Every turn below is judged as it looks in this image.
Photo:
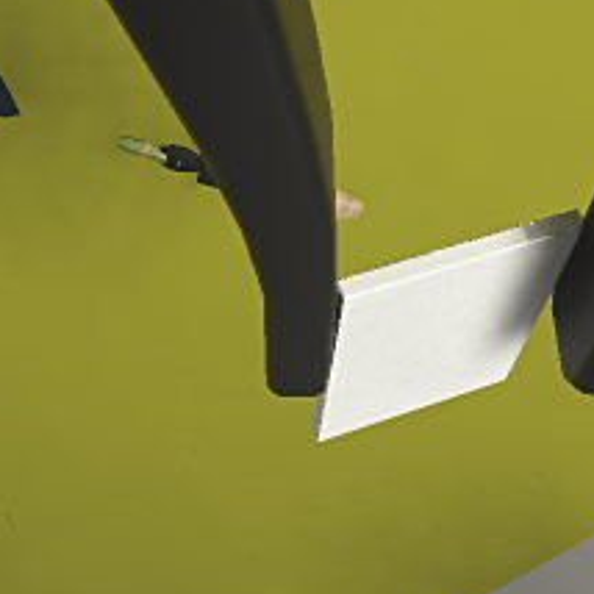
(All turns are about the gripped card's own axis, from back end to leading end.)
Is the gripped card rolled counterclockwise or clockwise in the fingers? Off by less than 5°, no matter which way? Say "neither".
Counterclockwise
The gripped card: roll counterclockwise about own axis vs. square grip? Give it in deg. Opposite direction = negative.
20
